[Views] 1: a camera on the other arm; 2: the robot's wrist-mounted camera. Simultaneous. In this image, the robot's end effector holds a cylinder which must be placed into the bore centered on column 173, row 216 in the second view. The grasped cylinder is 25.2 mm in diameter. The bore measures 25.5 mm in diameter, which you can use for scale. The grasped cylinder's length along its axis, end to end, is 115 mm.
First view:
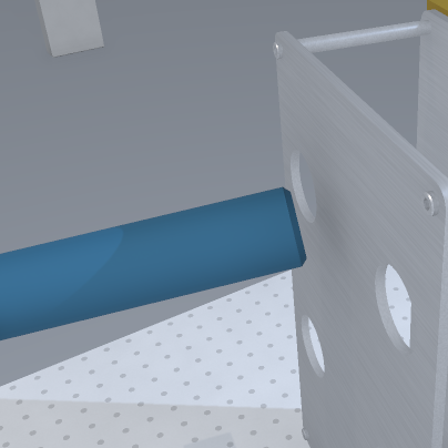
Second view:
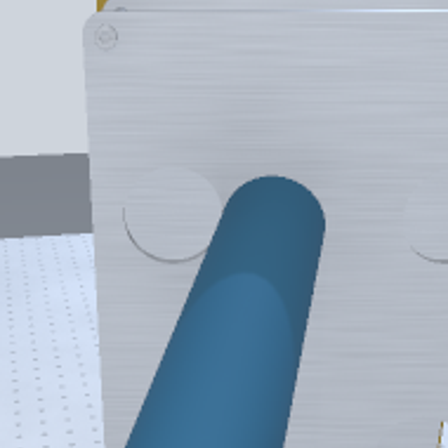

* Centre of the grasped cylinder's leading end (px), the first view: (298,225)
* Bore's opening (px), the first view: (303,186)
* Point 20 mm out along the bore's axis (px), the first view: (246,198)
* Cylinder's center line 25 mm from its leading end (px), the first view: (218,244)
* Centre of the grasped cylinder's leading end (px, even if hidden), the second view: (274,221)
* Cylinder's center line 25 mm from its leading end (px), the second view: (260,269)
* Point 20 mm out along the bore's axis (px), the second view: (171,241)
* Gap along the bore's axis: 10.4 mm
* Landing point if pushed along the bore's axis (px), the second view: (271,209)
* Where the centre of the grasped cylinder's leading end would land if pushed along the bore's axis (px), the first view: (330,217)
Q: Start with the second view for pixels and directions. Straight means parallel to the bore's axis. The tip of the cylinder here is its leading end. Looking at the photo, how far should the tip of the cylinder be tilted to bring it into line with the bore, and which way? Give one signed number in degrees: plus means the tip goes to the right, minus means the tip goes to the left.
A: -13°
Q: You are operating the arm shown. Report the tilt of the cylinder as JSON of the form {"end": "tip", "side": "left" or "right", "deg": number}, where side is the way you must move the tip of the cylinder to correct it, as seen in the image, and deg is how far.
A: {"end": "tip", "side": "left", "deg": 13}
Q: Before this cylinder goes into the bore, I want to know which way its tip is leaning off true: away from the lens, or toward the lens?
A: Toward the lens
